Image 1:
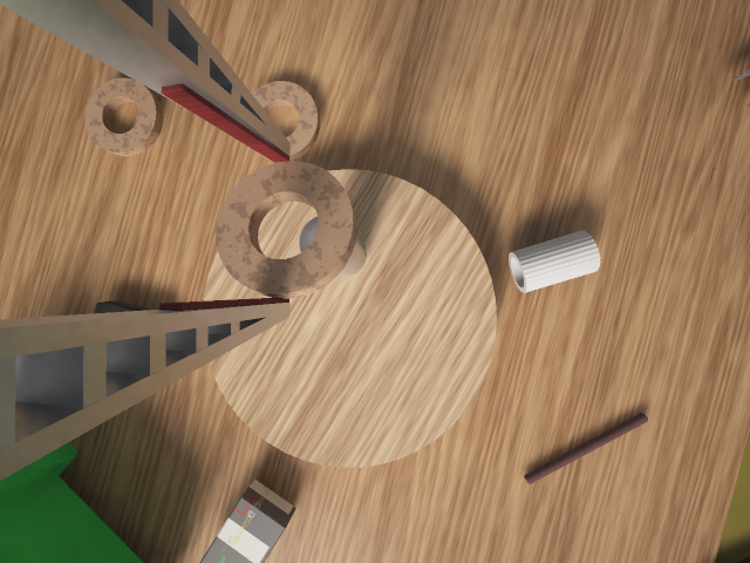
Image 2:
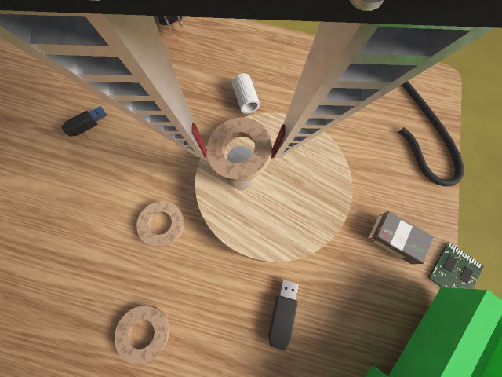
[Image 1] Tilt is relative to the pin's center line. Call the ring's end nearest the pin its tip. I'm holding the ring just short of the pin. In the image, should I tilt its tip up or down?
Up

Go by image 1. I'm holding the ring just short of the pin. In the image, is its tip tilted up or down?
Down

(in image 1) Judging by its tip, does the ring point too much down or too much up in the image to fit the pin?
down

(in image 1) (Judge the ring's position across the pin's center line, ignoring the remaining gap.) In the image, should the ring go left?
No

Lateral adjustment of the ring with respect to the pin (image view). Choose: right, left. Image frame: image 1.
Right
